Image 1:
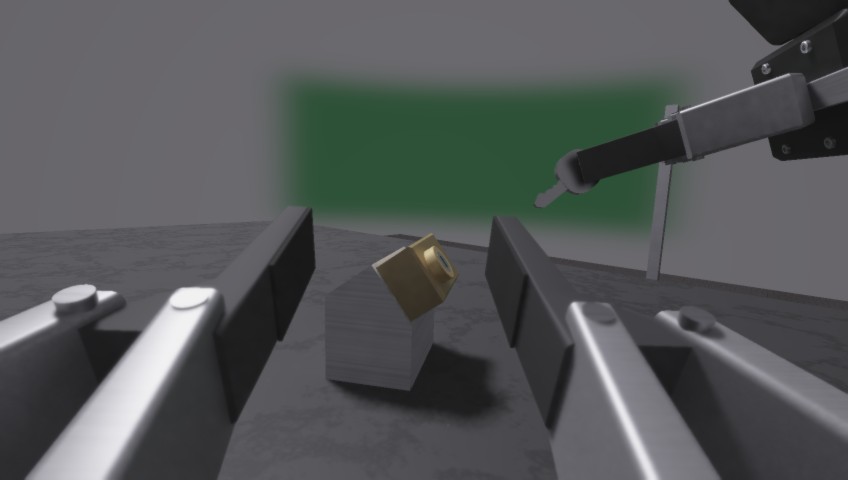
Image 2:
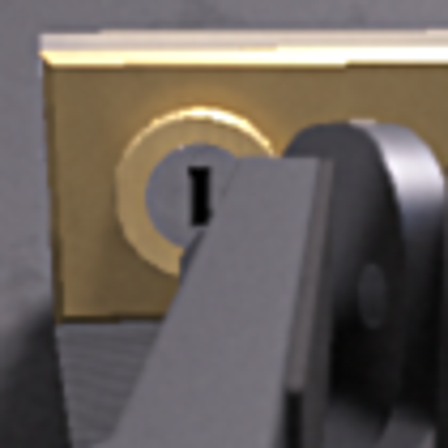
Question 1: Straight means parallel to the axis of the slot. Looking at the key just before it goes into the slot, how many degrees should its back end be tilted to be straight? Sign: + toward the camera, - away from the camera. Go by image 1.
+20.9°
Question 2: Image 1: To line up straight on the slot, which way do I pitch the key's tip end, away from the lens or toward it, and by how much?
Away from the lens, 20.9°
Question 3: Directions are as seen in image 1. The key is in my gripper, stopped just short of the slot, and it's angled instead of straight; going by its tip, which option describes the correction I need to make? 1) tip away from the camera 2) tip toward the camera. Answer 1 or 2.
1
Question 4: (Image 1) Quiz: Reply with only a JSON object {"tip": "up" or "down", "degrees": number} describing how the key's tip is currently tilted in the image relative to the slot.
{"tip": "down", "degrees": 6.0}
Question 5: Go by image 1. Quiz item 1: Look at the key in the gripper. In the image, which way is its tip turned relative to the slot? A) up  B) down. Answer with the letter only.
B
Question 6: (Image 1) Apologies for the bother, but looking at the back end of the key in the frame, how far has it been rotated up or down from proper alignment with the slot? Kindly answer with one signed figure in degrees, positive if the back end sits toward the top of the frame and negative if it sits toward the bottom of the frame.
+6.0°
